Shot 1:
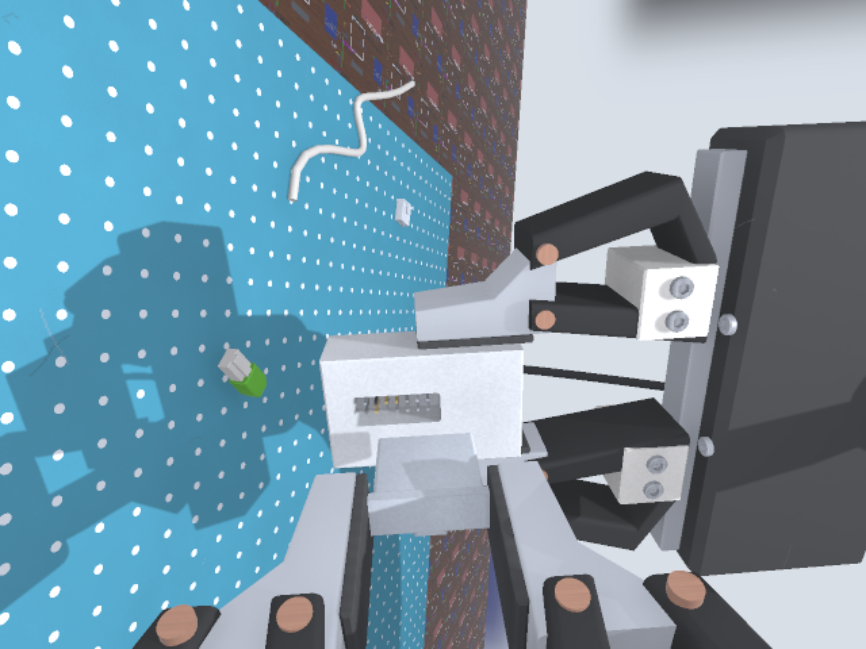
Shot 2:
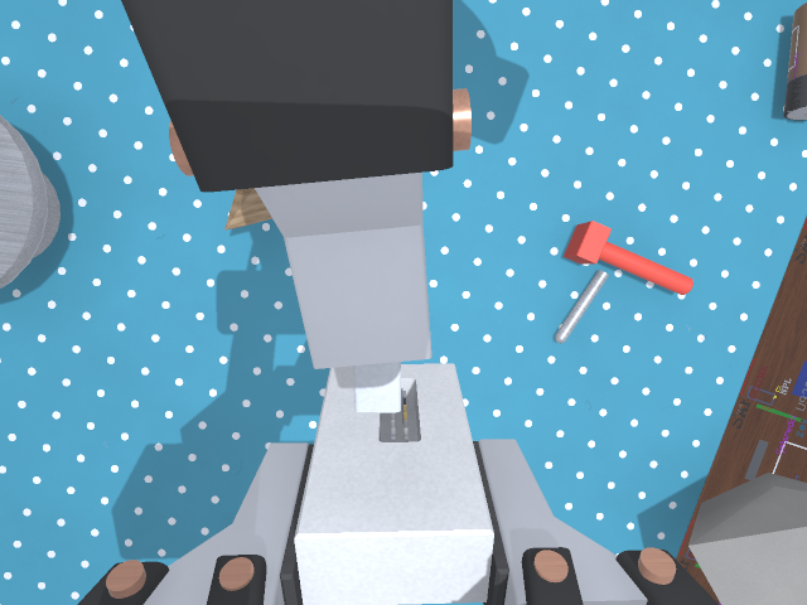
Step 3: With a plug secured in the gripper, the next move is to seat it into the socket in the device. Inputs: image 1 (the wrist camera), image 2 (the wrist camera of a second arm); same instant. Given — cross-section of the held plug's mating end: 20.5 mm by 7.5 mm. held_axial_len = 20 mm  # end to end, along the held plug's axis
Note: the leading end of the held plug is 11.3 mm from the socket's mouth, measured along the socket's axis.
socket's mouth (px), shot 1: (396, 409)
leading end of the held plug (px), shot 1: (426, 449)
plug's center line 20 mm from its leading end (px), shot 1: (429, 513)
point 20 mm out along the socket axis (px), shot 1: (394, 461)
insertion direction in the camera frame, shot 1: [-0.05, -0.36, 0.93]
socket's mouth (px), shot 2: (399, 407)
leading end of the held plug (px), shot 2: (379, 378)
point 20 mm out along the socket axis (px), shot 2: (398, 319)
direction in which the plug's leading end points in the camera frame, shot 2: [0.00, 0.91, 0.42]
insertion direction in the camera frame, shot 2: [0.00, 0.91, 0.42]
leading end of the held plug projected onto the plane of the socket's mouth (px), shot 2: (380, 428)
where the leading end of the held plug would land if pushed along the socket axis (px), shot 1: (424, 421)

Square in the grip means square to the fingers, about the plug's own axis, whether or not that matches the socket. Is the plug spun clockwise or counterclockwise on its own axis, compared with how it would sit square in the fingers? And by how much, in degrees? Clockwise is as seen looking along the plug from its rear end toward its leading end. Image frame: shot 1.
0 degrees

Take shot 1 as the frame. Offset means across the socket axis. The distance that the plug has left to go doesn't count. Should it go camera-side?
Yes.

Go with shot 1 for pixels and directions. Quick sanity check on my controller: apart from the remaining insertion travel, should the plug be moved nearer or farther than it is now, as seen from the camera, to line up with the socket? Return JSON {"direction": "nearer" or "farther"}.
{"direction": "nearer"}

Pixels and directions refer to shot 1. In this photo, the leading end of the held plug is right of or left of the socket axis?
right

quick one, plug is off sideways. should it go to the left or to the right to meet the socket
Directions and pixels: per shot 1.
to the left
